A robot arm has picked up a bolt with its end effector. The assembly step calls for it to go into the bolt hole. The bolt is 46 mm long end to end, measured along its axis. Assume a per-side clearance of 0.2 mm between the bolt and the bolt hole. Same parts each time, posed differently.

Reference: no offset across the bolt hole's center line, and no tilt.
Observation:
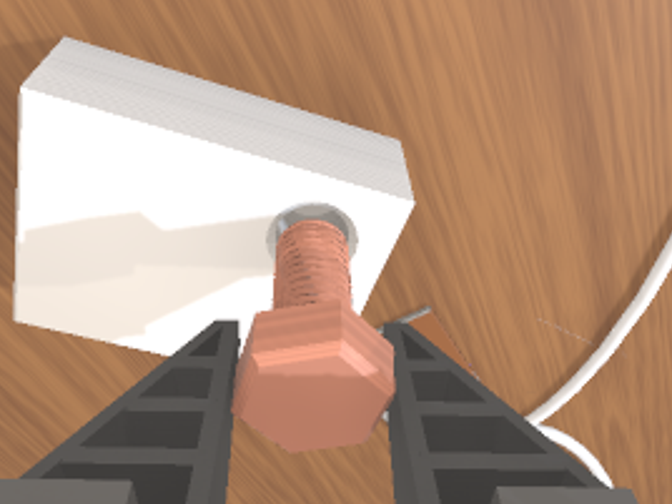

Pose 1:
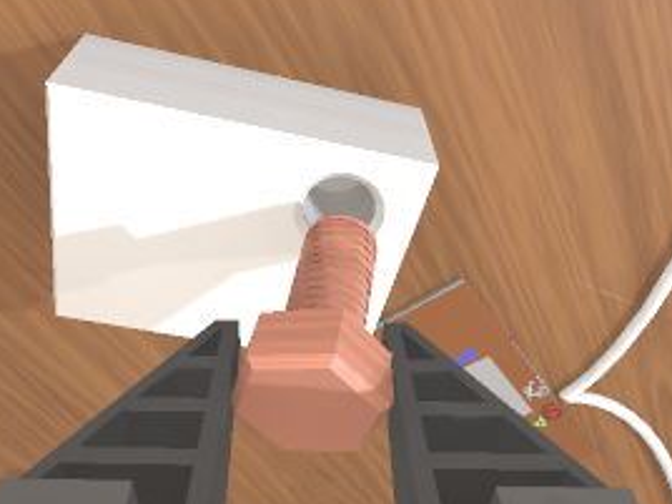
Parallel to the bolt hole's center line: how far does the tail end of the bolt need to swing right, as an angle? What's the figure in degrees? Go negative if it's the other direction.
10

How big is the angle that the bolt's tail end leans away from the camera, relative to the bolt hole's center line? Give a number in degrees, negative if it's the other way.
3

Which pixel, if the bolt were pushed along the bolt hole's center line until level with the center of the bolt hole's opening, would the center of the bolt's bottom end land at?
[339, 222]

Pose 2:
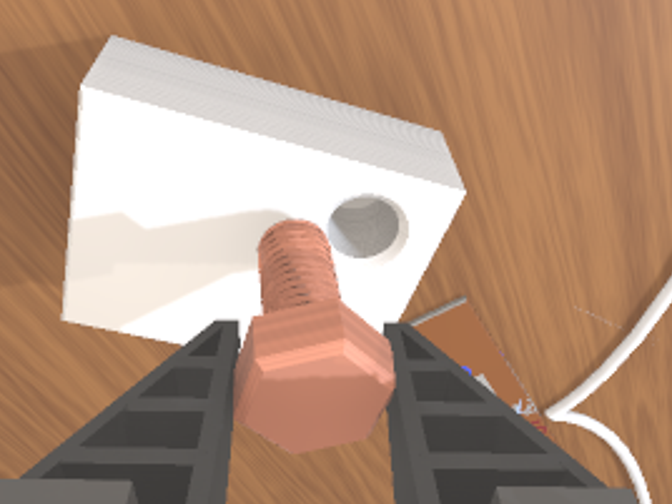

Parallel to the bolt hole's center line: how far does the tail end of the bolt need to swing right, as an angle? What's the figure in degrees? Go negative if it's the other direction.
-4

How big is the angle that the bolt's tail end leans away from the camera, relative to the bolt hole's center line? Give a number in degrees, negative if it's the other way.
1

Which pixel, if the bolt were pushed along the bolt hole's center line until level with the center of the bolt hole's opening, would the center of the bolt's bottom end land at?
[293, 235]

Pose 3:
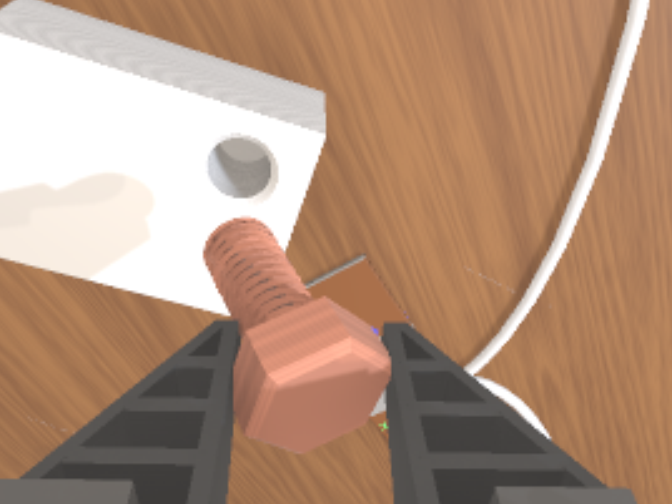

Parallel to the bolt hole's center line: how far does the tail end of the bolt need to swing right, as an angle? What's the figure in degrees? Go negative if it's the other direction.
-24

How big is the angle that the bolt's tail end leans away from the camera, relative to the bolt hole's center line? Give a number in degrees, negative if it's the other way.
1

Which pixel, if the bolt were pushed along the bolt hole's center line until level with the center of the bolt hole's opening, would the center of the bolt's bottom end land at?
[248, 180]

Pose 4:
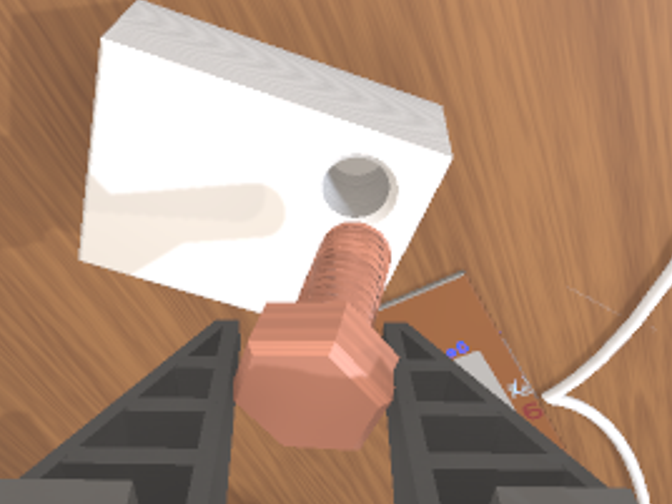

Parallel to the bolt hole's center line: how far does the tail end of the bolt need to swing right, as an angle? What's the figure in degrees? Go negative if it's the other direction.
10

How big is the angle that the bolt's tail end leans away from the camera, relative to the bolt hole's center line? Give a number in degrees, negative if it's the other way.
-1

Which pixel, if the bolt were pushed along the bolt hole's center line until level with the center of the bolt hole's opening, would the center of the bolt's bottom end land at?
[357, 201]
